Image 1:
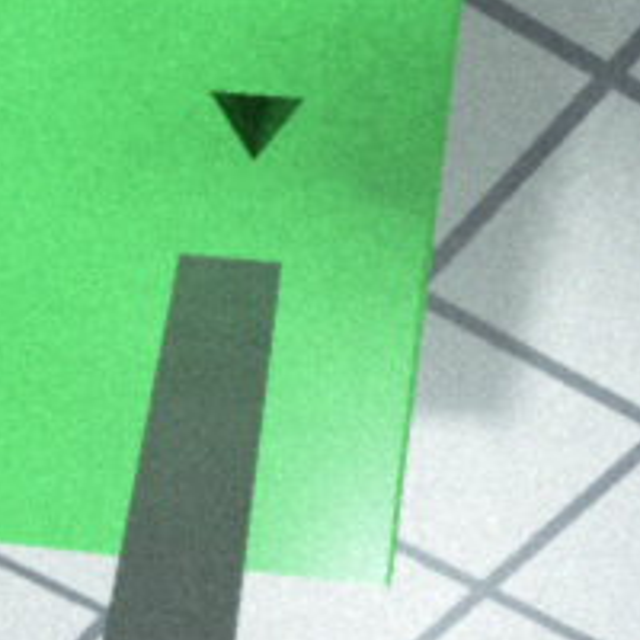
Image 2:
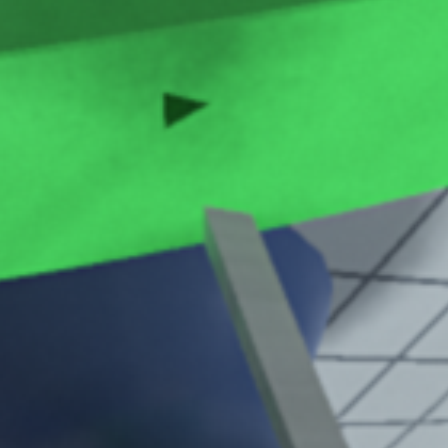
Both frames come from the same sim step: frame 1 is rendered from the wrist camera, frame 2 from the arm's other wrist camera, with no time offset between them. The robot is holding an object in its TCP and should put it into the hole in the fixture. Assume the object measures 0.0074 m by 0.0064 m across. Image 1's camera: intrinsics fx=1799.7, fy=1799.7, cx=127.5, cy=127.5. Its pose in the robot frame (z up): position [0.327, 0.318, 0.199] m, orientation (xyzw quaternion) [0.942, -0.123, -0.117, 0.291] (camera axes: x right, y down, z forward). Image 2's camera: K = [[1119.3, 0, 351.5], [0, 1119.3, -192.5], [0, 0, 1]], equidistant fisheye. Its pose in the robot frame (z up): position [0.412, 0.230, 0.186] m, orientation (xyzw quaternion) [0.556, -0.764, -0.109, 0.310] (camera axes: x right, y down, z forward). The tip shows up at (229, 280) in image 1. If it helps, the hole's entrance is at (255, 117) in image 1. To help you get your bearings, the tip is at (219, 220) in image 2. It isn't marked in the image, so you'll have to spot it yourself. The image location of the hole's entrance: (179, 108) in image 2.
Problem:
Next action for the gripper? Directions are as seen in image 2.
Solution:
It's lined up and straight, so guide it straight in.
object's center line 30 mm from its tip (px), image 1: (177, 611)
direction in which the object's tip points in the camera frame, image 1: [0.15, -0.58, 0.80]
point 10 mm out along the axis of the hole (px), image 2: (197, 161)
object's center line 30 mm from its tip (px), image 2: (295, 417)
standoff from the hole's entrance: 20.4 mm
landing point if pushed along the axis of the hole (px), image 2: (179, 108)
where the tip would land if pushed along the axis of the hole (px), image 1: (255, 118)
